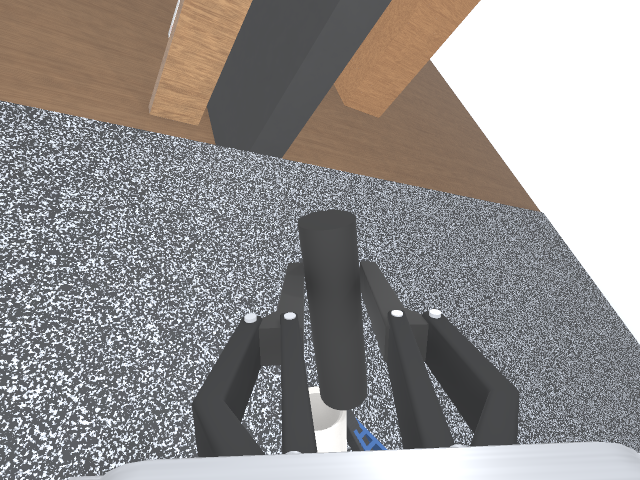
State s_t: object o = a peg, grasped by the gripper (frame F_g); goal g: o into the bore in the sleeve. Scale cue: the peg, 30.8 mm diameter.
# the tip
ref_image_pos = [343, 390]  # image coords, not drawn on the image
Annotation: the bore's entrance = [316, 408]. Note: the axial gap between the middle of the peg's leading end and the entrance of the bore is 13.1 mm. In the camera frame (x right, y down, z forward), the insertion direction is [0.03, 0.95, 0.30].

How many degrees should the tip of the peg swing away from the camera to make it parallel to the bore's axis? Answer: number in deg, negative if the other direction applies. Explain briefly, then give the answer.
If it were straight, the peg would be seen about 48° from end-on
It's seen about 44° from end-on
Its rear end leans 48 - 44 = 4° towards the camera, so its tip points away from the camera
Final answer: -4
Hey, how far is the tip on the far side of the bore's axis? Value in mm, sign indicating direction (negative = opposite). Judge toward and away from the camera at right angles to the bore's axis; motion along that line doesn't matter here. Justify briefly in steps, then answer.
Tip at [343, 390], bore at [316, 408]
Gap along the axis ≈ 13.1 mm
Pushed straight in, it lands at [343, 406]
Its miss has a component of 0.8 px away from the camera
Scale that way ≈ 1.19 px/mm
Offset = 0.8 / 1.19 = 0.7 mm
Final answer: 0.7
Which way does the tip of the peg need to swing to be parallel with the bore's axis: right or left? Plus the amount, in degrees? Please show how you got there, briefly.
Tip at [343, 390]
50 mm back along its center line: [337, 326]
If it were straight, that would be at [342, 322]
The difference has a component of 5.4 px left
At about 1.66 px/mm, that's 5.4 / 1.66 = 3.3 mm
Its rear end leans asin(3.3 / 50) = 4° that way, so its tip points right
Final answer: 4° left
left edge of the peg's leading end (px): [319, 392]
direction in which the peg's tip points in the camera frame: [0.10, 0.93, 0.36]
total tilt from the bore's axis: 5°
